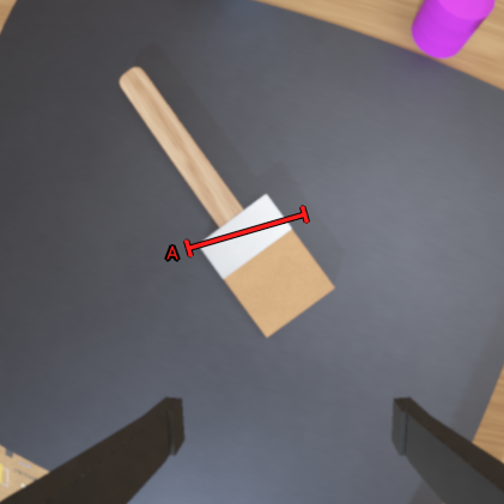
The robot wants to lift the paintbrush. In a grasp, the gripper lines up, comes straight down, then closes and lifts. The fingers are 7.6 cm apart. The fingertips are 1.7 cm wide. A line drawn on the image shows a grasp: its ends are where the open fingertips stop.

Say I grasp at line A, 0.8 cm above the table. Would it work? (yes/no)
yes
